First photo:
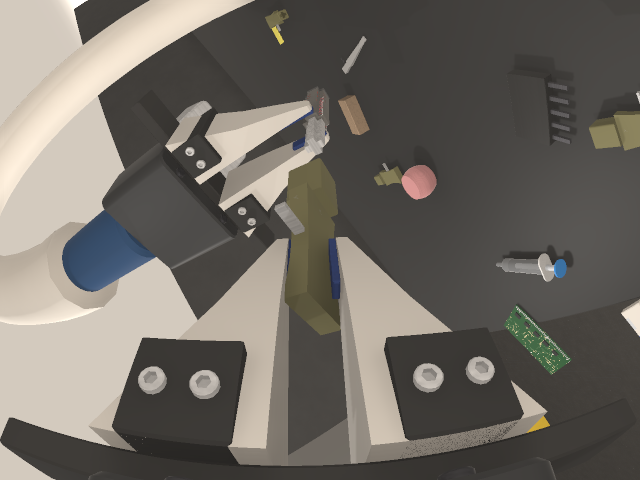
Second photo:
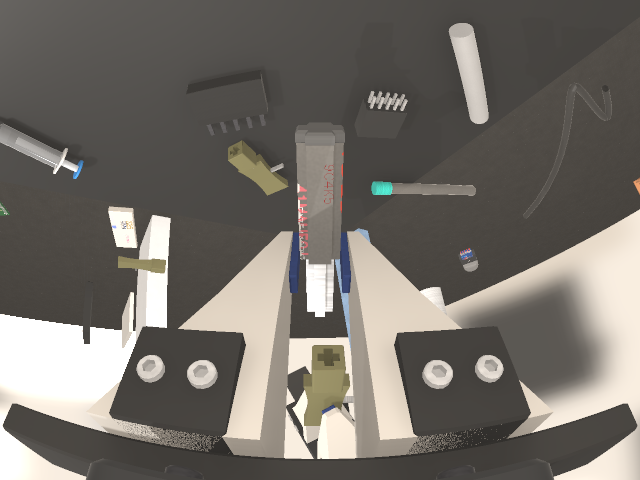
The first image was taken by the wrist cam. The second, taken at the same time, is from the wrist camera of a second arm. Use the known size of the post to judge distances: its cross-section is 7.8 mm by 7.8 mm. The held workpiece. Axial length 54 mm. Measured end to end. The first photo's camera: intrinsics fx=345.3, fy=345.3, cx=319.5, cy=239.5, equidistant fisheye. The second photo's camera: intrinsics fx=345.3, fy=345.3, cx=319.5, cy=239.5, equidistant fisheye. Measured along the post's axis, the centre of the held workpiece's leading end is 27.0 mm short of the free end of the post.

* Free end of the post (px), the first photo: [314, 146]
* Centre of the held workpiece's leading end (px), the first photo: [312, 177]
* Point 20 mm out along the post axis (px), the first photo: [313, 174]
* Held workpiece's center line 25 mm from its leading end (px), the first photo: [312, 228]
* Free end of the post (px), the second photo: [319, 308]
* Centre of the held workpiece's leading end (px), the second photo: [328, 357]
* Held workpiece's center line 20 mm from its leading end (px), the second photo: [326, 385]
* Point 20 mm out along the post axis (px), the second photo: [319, 348]
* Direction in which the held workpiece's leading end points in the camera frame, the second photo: [0.03, -0.83, -0.56]
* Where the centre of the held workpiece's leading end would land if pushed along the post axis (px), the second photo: [330, 304]
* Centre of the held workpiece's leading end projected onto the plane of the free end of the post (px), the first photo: [314, 138]
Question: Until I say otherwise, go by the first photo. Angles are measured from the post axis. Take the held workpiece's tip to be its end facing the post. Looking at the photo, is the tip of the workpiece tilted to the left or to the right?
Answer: To the left.
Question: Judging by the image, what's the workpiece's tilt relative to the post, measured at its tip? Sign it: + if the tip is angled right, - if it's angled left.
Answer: -2°
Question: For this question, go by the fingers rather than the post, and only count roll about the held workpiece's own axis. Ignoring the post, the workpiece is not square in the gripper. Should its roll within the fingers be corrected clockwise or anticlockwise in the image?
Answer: Clockwise
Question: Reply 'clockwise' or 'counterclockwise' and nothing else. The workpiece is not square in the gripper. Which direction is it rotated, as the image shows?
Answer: counterclockwise
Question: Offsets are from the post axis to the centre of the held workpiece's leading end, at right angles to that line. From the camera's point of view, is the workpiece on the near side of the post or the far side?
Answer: The near side.
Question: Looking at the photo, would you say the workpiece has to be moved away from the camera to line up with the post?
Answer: Yes
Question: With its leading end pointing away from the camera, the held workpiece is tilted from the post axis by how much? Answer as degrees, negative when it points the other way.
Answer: -1
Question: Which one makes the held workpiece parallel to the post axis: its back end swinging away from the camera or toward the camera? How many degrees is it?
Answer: 1° toward
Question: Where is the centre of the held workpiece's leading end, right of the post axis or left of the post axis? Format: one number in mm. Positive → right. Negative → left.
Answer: 0
